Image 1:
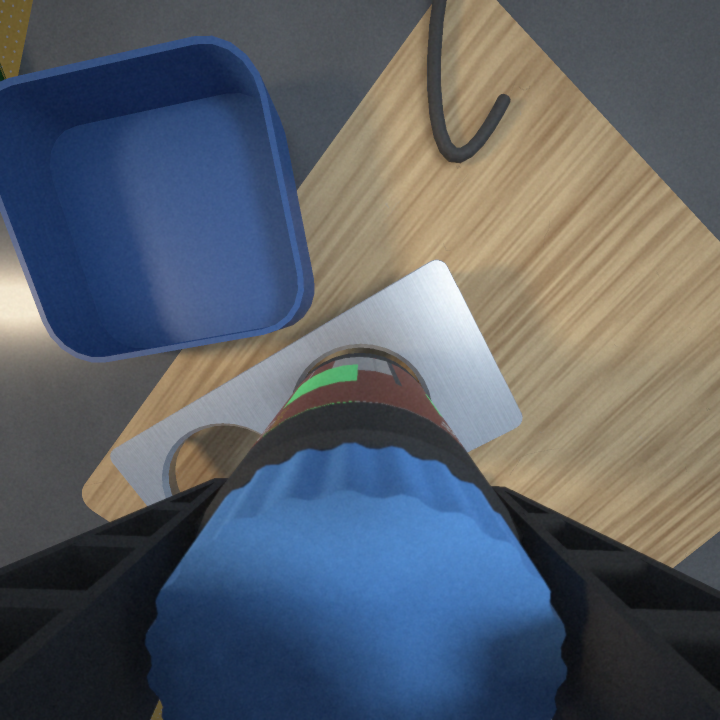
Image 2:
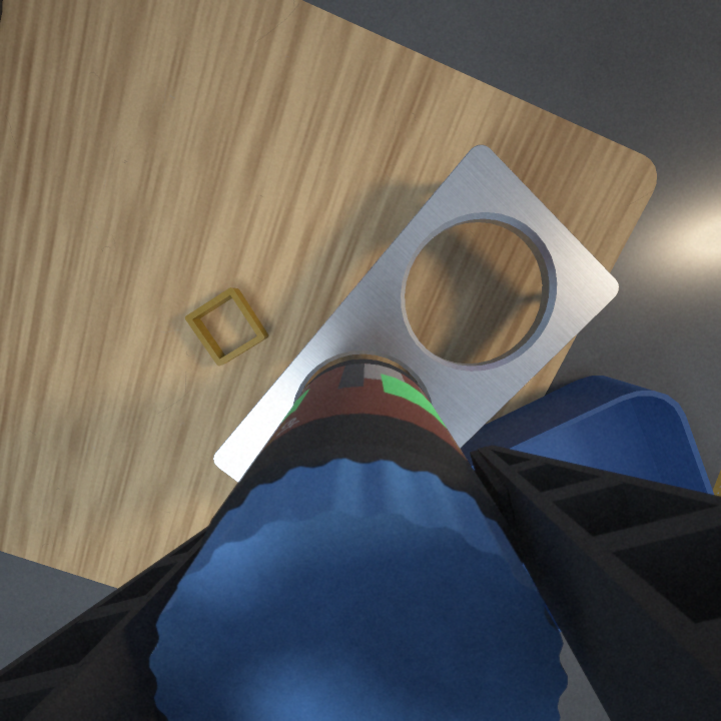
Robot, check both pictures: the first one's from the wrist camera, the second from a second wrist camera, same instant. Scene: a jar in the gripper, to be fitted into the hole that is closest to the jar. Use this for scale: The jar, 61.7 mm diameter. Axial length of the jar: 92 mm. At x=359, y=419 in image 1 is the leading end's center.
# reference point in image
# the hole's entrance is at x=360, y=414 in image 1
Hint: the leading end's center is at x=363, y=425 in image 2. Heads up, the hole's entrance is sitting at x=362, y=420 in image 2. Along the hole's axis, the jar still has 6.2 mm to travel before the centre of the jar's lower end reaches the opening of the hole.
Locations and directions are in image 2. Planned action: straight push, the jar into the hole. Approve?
Yes. It's lined up and straight, so push it straight in.
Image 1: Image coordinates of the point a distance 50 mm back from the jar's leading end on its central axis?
x=358, y=490
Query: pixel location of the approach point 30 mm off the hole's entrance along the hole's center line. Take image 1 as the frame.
x=360, y=444
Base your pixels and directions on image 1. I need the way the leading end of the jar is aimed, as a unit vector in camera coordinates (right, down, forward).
[0.01, -0.19, 0.98]
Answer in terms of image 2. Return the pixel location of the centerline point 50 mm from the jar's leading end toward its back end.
x=361, y=498
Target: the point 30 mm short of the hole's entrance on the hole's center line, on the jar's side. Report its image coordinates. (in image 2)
x=361, y=452
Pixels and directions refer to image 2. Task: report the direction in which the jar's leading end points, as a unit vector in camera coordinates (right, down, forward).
[0.02, -0.19, 0.98]
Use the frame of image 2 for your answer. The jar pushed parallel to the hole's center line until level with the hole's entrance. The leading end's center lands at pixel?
x=363, y=419
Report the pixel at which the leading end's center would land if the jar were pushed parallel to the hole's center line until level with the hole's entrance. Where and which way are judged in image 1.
x=360, y=414
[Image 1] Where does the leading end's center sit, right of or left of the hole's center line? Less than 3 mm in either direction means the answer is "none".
none
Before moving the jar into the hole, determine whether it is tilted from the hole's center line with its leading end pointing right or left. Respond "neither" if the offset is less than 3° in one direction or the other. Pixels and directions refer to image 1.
neither
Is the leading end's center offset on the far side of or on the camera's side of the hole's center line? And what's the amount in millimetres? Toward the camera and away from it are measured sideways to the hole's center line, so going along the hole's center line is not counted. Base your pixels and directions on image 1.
far side, 0.1 mm
